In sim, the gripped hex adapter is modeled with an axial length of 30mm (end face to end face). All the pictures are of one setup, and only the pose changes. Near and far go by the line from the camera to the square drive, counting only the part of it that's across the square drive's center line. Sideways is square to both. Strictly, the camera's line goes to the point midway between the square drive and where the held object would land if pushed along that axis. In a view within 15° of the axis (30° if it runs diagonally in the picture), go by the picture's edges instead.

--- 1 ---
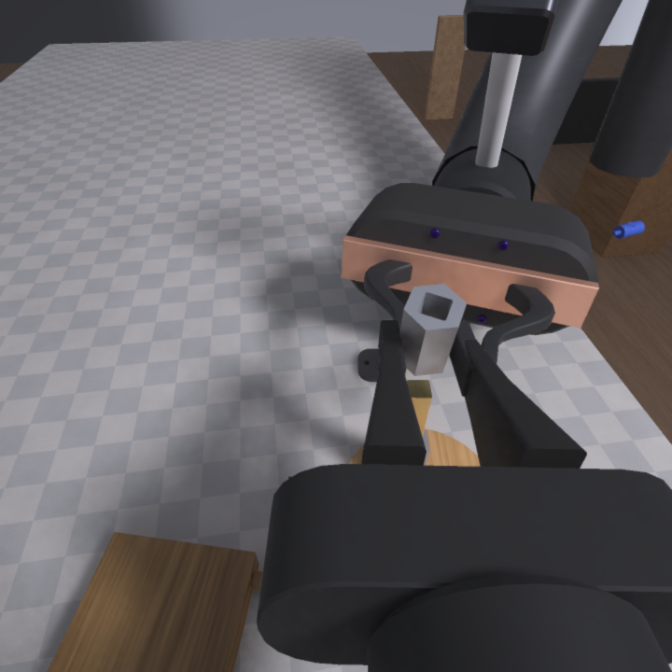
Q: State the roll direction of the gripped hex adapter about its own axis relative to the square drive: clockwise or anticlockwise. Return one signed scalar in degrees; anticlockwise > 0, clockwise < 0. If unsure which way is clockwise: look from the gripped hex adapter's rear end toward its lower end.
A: -23
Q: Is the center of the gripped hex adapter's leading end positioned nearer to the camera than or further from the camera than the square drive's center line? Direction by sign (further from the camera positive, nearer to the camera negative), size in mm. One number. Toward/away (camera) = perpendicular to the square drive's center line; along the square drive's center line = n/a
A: 4
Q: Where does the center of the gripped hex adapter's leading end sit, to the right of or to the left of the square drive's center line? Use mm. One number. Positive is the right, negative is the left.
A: -1
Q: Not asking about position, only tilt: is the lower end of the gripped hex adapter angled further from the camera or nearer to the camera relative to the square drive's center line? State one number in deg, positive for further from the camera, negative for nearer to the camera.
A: 11
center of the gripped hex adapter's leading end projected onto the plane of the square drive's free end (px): (417, 380)
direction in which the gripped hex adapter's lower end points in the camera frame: [0.02, 0.57, 0.82]

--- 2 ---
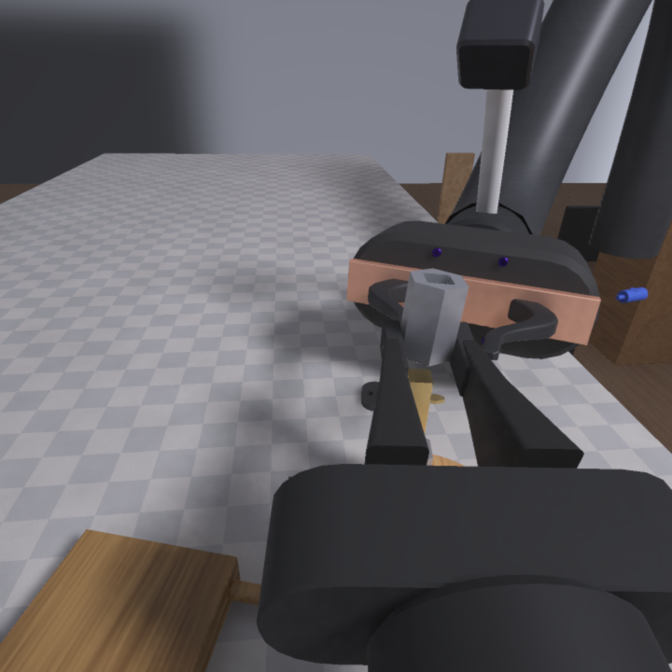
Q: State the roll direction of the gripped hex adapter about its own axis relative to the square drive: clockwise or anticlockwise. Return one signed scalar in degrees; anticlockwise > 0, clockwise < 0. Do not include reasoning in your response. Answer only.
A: 3
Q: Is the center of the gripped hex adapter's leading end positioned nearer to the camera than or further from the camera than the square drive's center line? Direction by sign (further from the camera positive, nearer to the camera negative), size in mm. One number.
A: 0
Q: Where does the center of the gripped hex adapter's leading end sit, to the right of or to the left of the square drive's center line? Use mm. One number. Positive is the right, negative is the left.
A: 0
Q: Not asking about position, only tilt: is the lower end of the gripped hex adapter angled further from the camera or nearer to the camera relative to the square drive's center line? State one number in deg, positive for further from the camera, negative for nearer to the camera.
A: -4
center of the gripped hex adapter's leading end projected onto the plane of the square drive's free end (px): (420, 375)
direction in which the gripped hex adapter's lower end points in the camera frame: [-0.09, 0.88, 0.46]

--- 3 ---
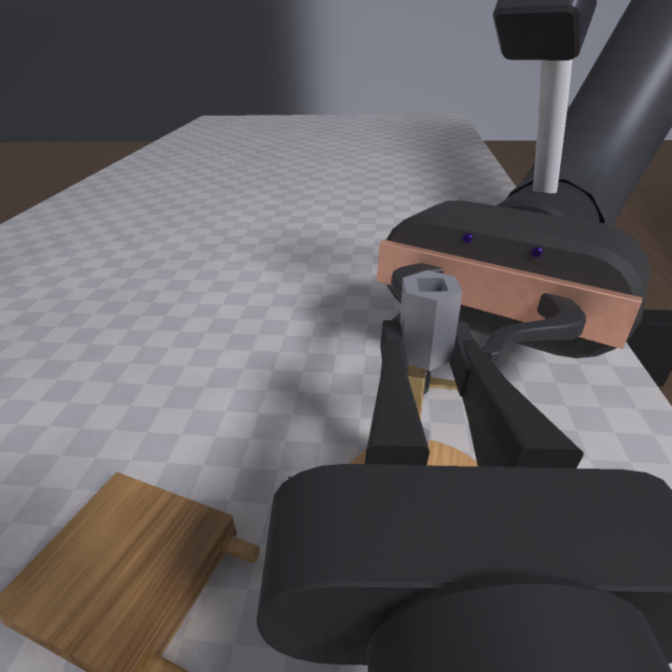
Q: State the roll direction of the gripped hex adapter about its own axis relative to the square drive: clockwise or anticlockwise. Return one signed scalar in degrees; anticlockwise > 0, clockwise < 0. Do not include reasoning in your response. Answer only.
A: 14
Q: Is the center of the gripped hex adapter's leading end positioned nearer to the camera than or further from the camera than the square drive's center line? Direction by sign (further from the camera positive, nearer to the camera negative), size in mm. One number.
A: 1
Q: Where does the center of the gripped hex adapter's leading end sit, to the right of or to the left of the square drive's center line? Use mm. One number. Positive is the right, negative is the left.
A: 3
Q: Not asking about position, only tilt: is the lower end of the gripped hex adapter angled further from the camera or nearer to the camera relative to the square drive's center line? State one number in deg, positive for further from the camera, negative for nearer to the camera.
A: 0
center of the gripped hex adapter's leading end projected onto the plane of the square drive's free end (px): (422, 369)
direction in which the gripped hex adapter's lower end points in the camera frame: [0.03, 0.82, 0.58]

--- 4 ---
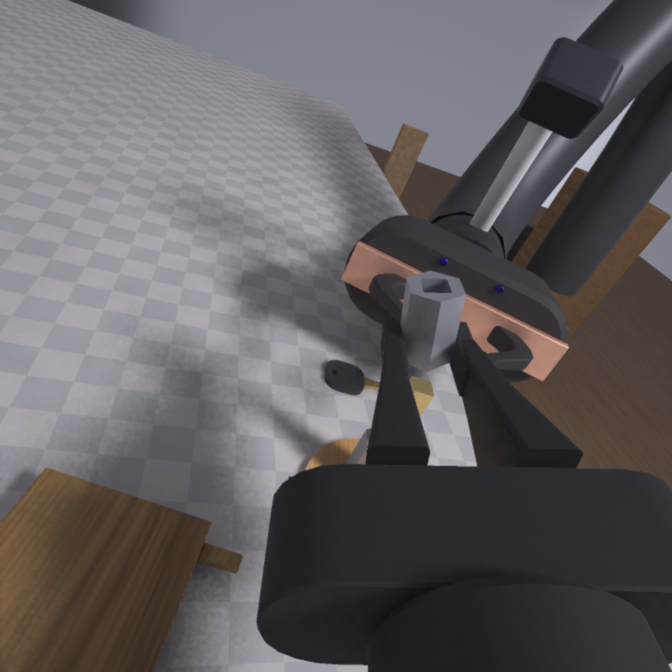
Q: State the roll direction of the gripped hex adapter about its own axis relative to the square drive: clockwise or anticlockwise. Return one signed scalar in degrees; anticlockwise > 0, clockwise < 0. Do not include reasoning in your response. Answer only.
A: 0
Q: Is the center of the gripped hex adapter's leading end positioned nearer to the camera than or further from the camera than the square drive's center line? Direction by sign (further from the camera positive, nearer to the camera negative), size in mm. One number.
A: -8
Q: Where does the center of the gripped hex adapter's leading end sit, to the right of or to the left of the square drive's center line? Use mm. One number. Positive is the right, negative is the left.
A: -7
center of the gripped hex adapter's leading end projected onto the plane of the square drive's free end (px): (403, 386)
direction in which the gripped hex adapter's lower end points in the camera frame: [-0.02, 0.81, 0.59]
